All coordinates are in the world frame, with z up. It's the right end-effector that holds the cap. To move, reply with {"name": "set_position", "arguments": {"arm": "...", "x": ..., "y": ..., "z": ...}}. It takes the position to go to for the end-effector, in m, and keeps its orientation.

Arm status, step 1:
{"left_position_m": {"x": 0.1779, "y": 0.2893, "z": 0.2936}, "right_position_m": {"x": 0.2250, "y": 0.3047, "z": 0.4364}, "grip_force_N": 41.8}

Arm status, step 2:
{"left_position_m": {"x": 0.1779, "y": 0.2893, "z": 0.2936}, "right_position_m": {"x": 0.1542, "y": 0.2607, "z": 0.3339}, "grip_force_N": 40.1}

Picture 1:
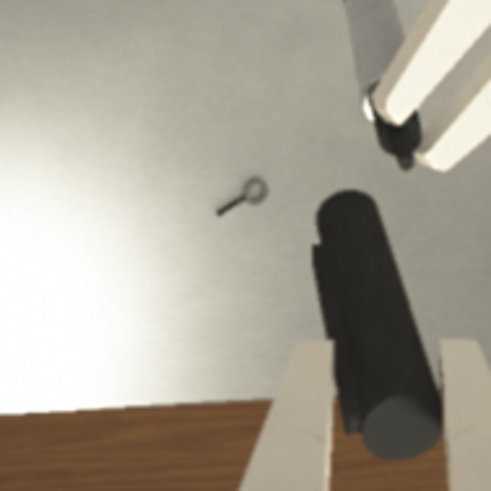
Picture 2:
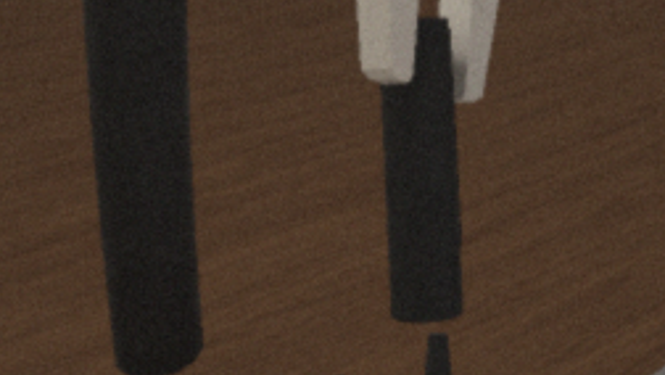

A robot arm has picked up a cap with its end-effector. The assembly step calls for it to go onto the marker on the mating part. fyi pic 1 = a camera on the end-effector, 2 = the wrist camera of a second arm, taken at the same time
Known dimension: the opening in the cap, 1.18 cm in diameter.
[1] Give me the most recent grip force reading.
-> 40.1 N
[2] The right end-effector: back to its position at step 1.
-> {"name": "set_position", "arguments": {"arm": "right", "x": 0.2250, "y": 0.3047, "z": 0.4364}}
